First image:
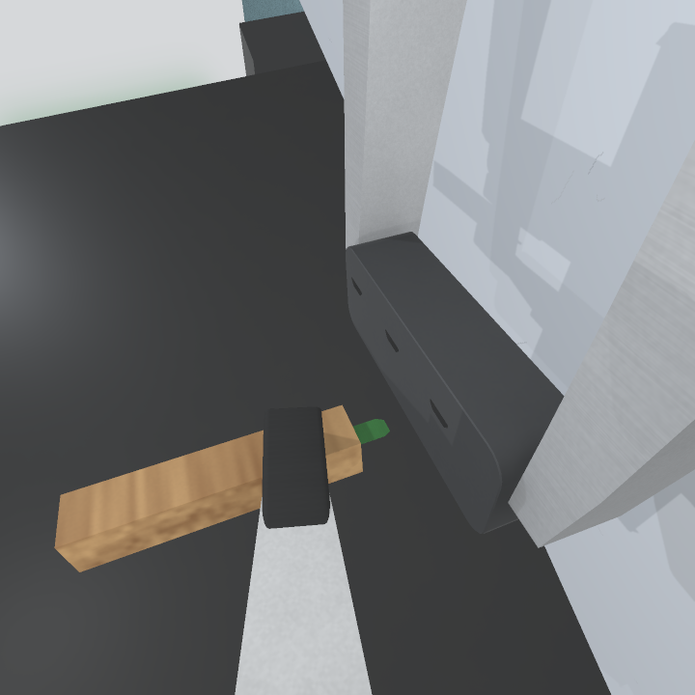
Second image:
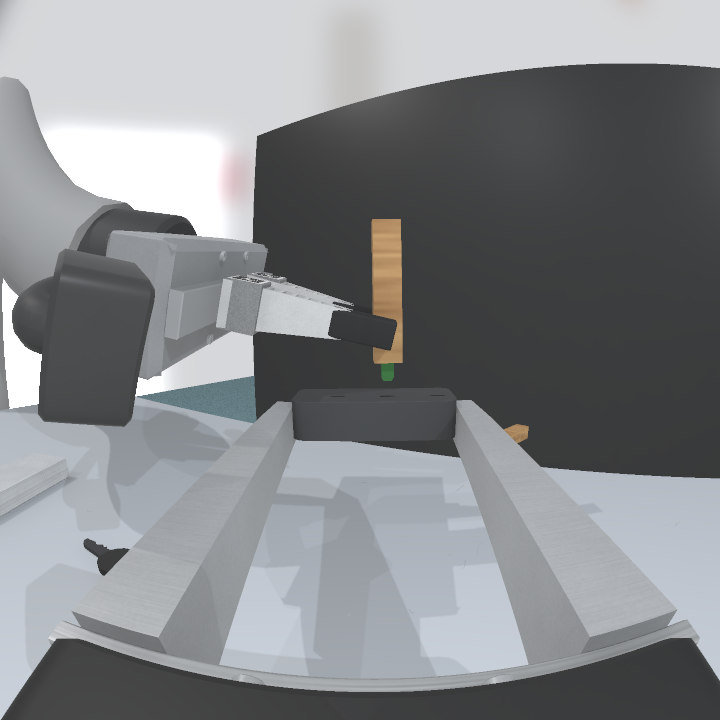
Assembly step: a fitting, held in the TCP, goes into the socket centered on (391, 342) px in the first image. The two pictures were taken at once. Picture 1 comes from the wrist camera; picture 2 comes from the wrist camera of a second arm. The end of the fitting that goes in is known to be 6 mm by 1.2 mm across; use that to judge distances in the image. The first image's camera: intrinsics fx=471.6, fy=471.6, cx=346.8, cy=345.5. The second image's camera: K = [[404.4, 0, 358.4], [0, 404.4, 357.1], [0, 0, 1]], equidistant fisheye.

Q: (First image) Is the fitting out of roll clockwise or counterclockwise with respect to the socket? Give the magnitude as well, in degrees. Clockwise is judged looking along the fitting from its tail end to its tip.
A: Counterclockwise, 3°
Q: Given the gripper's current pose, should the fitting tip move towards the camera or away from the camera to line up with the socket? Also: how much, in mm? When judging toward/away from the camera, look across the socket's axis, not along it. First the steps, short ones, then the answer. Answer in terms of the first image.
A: The first image: tip at (386,426), socket at (391,342)
The second image: tip at (387,380), socket at (387,396)
Let g be the gap along the axis, d the offset away from the first image's camera, and s the offset downward in the first image
s ≈ 17.9 mm
In the first image it looks 7.3 mm out along the axis: 0.95 g + 0.31 d - 0.03 s = 7.3
In the second image it looks 0.0 mm across the axis (right is positive): 0.58 d - 0.81 s = 0.0
Solving: g = 0.1 mm, d = 25.0 mm
=> Towards, 25.0 mm
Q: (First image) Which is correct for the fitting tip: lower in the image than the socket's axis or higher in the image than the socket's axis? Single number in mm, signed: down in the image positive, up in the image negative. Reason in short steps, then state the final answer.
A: Tip at (386,426), socket at (391,342)
Gap along the axis ≈ 0.1 mm
Pushed straight in, it lands at (387,426)
Its miss has a component of 77.9 px down in the image
Scale that way ≈ 4.34 px/mm
Offset = 77.9 / 4.34 = 17.9 mm
=> 17.9
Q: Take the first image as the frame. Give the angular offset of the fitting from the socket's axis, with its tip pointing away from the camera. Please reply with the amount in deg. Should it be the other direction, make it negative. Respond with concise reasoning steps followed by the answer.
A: If it were straight, the fitting would be seen about 76° from end-on
It's seen about 76° from end-on
Its tail end leans 76 - 76 = 0°
=> 0
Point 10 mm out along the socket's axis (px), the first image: (346,355)
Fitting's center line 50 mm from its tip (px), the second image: (386,275)
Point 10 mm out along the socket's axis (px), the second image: (387,371)
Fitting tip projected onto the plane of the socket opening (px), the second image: (387,381)
